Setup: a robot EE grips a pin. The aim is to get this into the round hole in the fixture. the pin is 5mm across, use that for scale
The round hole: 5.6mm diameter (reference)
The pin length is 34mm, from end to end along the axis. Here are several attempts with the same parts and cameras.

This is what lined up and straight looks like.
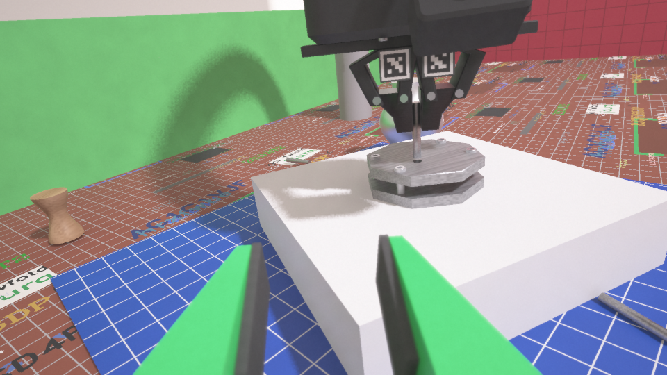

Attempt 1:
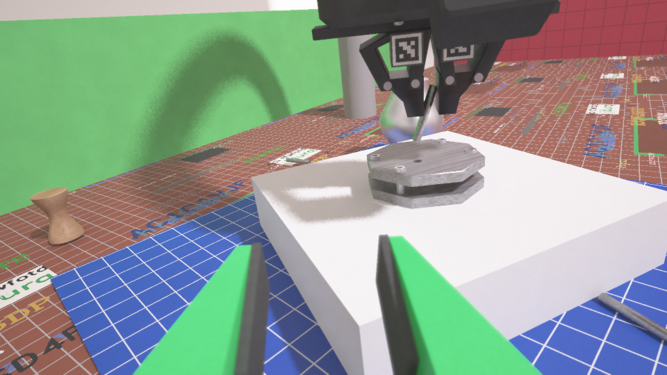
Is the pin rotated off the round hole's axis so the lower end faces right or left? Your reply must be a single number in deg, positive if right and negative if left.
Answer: -19
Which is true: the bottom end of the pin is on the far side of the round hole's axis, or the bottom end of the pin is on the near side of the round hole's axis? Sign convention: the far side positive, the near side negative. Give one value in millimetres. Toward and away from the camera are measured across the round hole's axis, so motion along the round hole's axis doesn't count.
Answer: 2

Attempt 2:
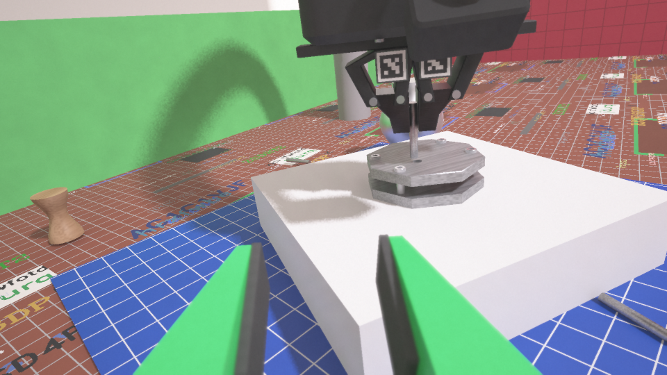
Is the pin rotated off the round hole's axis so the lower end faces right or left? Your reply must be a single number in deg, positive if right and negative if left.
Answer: 0
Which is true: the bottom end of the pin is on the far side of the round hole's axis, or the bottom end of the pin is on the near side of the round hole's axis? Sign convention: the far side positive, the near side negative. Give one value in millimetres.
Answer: -1

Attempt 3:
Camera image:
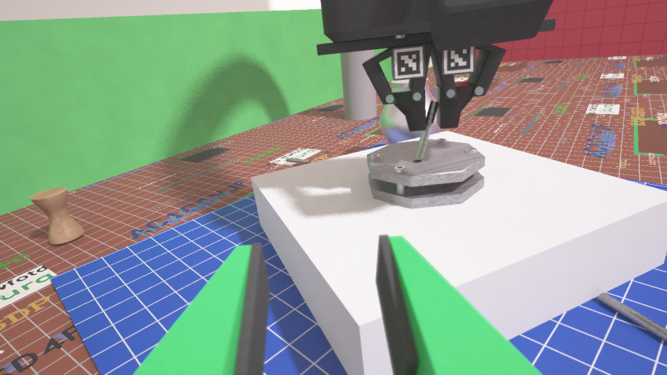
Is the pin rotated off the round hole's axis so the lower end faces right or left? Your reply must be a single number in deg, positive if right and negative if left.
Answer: -17
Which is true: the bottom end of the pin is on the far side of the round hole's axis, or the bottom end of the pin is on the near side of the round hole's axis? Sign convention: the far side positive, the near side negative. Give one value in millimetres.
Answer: -2

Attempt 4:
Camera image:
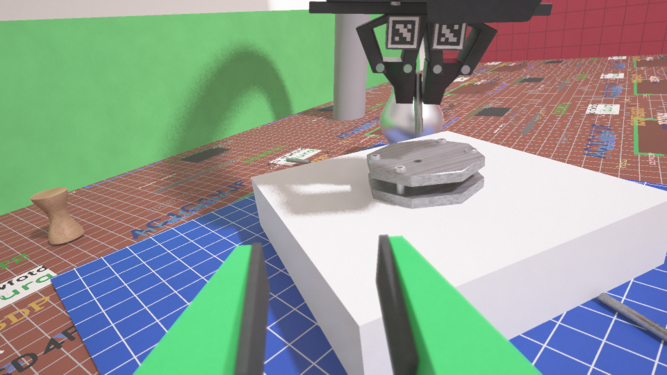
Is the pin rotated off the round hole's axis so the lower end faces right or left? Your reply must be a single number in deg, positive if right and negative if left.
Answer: 0
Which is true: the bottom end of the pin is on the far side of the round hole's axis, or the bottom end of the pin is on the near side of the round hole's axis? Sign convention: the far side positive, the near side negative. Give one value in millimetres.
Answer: 1

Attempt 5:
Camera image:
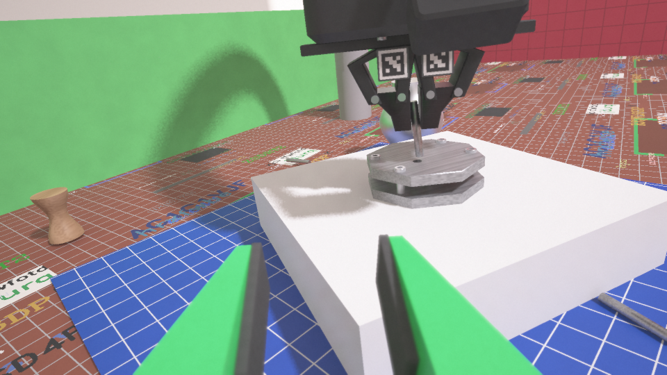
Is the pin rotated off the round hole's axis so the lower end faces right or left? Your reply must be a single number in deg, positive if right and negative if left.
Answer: 5
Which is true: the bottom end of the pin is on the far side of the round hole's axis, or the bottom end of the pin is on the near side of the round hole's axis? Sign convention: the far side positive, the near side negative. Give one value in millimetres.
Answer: 1

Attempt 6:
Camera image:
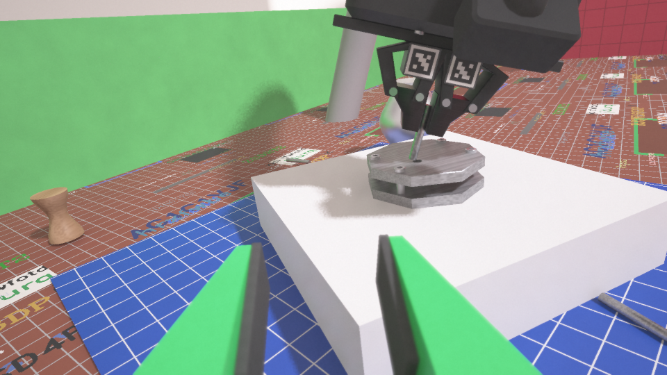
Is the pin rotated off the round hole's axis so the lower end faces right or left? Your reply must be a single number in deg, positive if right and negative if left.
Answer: -17

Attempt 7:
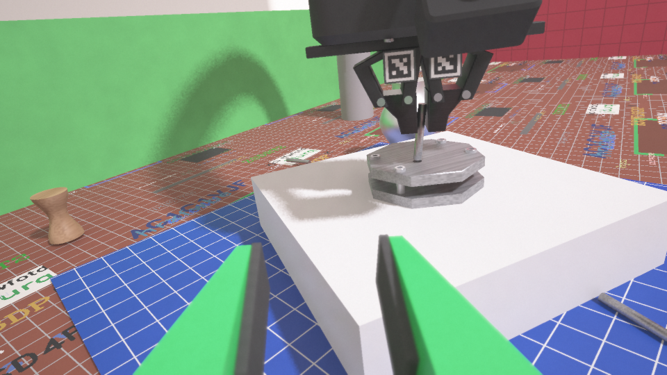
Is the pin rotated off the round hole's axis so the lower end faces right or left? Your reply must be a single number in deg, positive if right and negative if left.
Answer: -6
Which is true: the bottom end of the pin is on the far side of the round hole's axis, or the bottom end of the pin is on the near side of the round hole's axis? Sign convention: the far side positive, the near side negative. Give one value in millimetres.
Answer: -1
